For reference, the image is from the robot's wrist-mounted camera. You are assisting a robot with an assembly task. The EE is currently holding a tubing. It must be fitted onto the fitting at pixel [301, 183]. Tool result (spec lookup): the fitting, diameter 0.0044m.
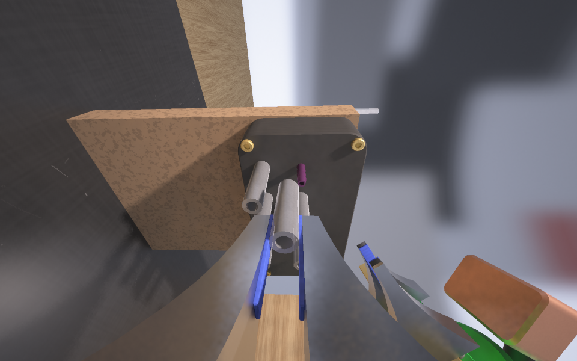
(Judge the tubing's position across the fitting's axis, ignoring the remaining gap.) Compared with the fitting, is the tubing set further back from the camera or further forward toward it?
Further forward
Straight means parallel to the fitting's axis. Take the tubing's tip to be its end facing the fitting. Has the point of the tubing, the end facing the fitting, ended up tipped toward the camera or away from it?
Away from it
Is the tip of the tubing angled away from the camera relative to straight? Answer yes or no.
yes
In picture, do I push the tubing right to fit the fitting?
Yes
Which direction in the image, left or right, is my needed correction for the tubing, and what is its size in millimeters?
Right, 5.5 mm
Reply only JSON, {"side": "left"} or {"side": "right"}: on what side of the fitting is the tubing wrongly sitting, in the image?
{"side": "left"}
